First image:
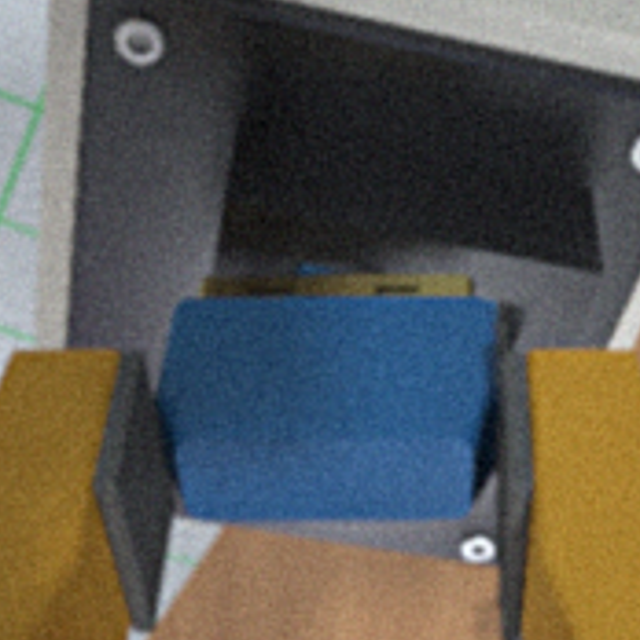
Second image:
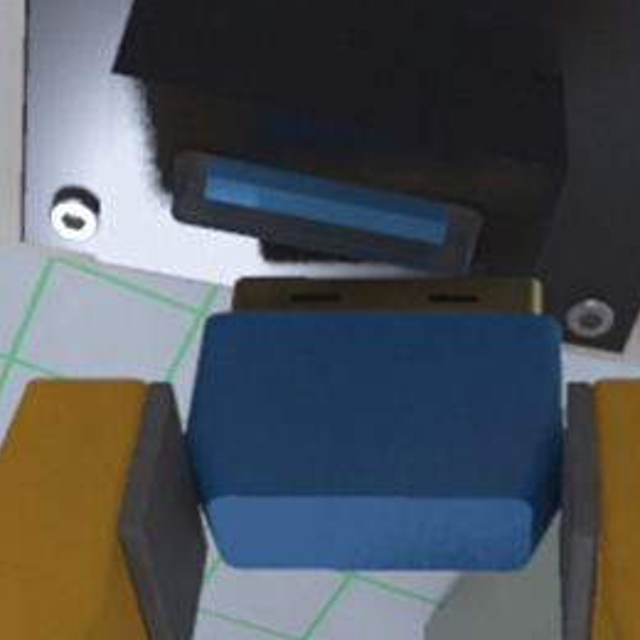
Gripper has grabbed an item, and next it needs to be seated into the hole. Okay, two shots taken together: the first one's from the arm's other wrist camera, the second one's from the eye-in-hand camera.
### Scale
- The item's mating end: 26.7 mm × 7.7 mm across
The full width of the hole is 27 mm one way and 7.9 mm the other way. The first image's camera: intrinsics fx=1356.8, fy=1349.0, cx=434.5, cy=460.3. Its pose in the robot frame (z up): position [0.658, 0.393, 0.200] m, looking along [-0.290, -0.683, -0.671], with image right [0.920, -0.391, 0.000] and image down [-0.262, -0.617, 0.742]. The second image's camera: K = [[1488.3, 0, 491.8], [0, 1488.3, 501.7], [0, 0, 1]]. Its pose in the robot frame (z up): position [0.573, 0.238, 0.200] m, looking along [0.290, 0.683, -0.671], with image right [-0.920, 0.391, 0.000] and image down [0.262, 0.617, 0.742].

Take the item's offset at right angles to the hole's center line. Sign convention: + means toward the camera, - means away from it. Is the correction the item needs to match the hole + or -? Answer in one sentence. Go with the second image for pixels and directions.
The correction is +.
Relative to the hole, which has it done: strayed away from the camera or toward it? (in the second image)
away
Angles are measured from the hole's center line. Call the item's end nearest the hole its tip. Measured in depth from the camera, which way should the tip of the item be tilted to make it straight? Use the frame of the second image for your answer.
Away from the camera
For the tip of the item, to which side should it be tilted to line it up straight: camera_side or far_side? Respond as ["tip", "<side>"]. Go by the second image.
["tip", "far_side"]
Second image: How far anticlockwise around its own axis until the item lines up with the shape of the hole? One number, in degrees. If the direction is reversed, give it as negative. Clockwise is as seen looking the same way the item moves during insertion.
-14
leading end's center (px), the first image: [338, 305]
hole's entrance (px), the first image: [396, 311]
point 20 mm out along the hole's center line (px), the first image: [392, 450]
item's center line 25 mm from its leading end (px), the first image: [326, 479]
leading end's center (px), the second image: [389, 306]
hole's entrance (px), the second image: [326, 216]
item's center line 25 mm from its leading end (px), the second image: [372, 533]
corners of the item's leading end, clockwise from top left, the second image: [232, 273], [540, 275], [538, 337], [244, 335]
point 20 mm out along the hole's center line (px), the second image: [307, 370]
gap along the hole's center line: 6 mm
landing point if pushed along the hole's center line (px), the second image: [391, 266]
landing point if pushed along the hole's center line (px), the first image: [341, 269]
